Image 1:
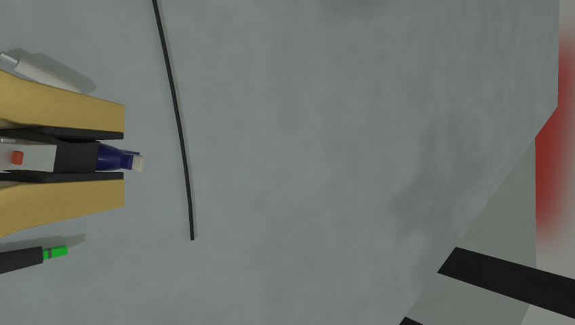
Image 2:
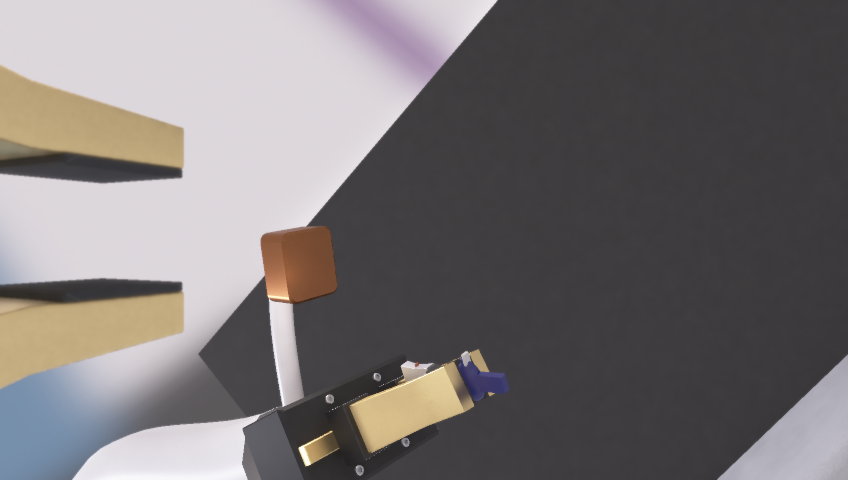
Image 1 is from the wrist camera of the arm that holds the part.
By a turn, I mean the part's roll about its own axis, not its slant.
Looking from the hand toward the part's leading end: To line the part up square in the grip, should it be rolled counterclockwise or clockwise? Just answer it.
Counterclockwise

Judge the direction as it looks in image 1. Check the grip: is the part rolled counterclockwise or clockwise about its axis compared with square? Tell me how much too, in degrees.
Clockwise, 9 degrees

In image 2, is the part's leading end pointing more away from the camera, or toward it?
Toward

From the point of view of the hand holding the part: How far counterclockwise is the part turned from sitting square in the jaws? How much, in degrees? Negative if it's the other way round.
-9
